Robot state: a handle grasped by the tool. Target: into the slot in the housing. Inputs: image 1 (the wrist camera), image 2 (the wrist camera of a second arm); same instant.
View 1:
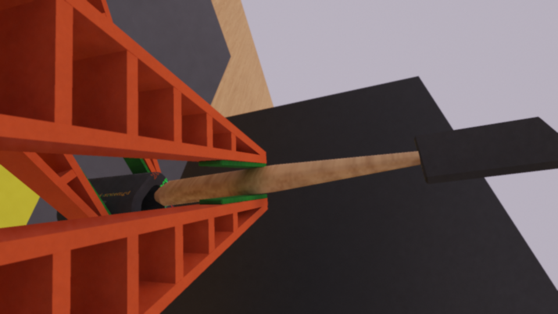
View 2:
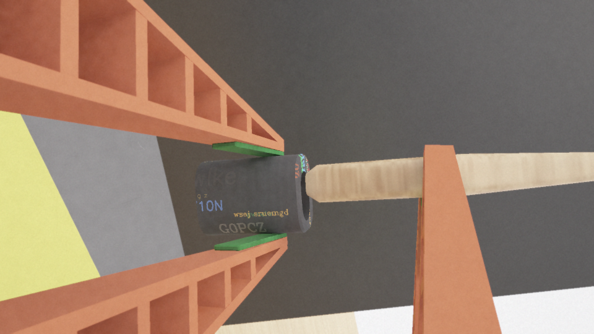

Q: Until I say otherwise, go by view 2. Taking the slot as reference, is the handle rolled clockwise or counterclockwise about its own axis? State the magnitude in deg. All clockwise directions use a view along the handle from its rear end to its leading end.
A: clockwise, 8°
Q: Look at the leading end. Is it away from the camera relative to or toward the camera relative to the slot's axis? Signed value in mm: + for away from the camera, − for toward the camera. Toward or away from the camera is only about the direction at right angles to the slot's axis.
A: -2
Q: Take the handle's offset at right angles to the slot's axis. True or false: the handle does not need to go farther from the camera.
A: False
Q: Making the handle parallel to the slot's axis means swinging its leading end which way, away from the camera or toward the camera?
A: toward
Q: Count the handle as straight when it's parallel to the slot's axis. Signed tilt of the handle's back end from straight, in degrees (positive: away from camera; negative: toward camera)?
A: -3°
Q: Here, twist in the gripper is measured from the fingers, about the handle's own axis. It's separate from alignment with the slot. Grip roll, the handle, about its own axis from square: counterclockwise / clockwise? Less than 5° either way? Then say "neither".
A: counterclockwise
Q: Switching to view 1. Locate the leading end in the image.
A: (159, 194)
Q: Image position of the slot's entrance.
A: (154, 203)
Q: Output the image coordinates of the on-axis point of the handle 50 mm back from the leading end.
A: (273, 178)
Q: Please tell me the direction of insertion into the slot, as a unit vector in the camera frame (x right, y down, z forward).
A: [-0.96, 0.10, 0.28]
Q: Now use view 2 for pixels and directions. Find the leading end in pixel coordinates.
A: (307, 184)
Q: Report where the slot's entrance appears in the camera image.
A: (305, 195)
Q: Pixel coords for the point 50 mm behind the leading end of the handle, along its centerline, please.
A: (463, 174)
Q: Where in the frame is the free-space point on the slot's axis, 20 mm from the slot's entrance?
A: (363, 192)
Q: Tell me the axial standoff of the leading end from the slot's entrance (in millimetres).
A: 1 mm
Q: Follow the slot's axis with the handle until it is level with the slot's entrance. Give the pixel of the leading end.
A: (303, 184)
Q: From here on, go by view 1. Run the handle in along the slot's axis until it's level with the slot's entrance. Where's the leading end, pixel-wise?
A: (157, 194)
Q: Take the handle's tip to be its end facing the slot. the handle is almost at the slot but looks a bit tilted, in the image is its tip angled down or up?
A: its tip is angled down.
